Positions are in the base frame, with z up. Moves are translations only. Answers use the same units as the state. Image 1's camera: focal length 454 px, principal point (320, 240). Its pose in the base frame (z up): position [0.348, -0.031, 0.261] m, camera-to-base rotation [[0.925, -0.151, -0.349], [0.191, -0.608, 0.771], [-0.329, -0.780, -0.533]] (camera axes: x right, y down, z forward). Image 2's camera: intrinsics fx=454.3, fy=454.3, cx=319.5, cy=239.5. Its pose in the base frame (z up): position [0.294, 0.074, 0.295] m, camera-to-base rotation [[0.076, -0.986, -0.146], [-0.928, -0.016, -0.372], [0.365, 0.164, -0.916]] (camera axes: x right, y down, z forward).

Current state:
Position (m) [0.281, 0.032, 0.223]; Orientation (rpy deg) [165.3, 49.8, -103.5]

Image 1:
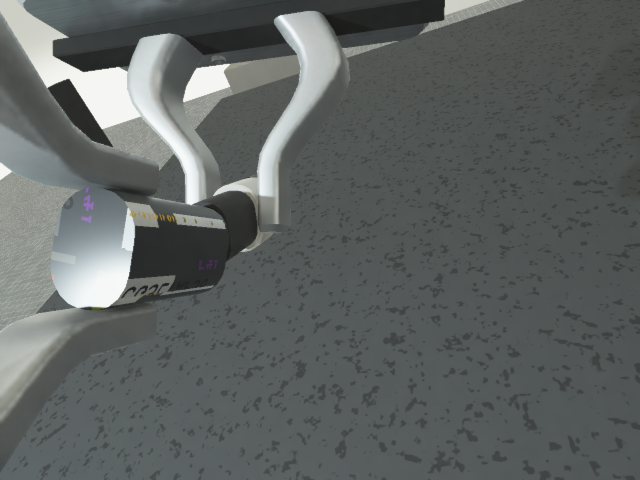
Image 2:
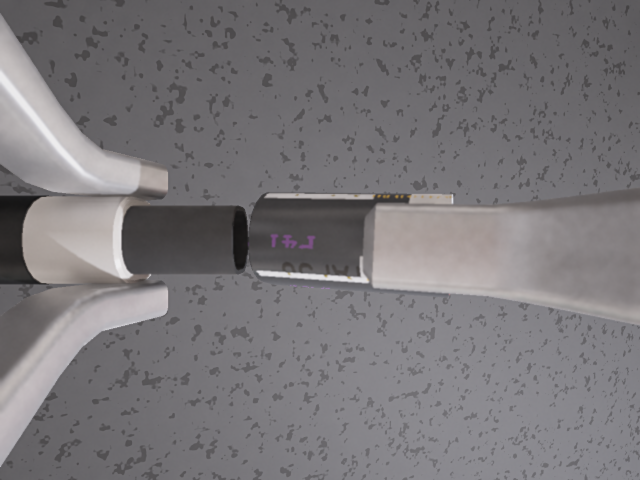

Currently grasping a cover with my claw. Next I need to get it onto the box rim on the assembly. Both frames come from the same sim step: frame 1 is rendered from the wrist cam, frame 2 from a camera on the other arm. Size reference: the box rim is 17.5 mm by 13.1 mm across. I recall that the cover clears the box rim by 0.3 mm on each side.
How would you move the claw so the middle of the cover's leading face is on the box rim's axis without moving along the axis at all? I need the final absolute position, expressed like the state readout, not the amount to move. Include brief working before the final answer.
Now at [0.281, 0.032, 0.223]
Move by [0.000, 0.001, 0.002]
x: 0.281 + 0.000 = 0.281
y: 0.032 + 0.001 = 0.033
z: 0.223 + 0.002 = 0.225
Answer: [0.281, 0.033, 0.225]
